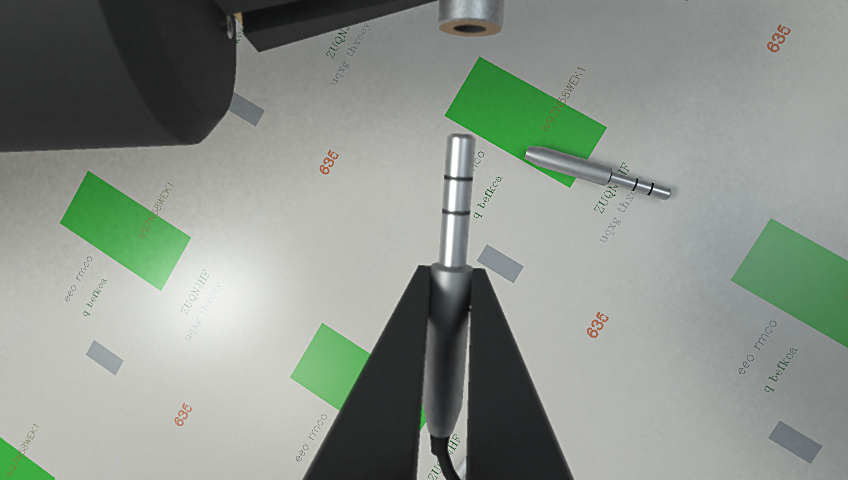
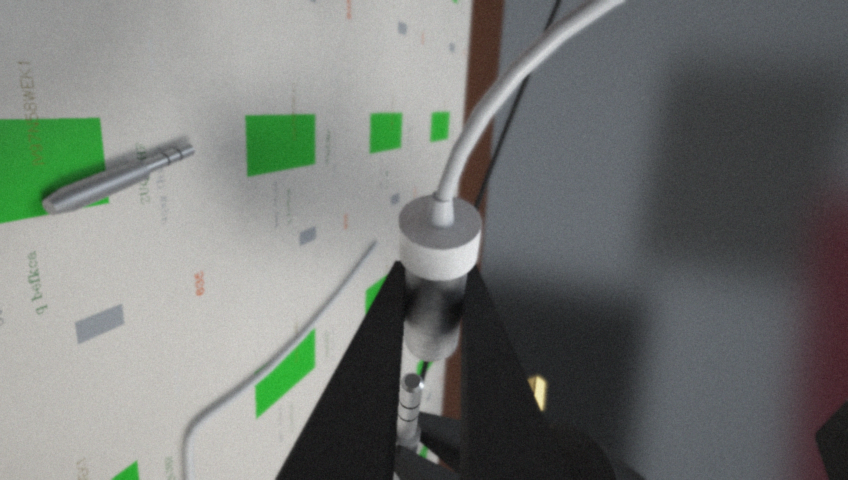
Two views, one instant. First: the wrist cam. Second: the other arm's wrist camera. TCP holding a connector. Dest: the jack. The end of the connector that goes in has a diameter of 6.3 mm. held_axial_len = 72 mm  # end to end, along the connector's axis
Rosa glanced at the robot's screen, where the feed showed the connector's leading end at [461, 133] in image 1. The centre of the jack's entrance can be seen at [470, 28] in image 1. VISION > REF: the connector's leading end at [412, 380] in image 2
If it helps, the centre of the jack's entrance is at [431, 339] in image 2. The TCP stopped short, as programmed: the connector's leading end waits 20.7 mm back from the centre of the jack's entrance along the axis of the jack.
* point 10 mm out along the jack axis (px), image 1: [467, 79]
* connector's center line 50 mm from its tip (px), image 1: [446, 348]
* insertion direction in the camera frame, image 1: [0.05, -0.99, -0.15]
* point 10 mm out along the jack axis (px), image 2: [429, 361]
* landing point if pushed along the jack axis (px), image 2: [414, 336]
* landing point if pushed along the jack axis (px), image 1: [467, 33]
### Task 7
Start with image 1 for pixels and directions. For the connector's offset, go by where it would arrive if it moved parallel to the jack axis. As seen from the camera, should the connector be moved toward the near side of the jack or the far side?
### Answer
near
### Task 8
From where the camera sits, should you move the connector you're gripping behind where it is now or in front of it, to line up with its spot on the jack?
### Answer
In front
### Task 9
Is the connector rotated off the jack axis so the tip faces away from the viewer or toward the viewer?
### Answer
toward
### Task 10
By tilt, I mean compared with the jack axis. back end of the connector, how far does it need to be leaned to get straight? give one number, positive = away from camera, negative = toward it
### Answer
-3°
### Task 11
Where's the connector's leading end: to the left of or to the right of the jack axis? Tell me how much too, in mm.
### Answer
left, 0.5 mm
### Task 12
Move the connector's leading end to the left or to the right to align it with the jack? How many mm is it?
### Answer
right, 0.5 mm
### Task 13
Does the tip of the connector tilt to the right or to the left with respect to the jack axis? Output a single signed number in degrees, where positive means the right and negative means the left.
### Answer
+1
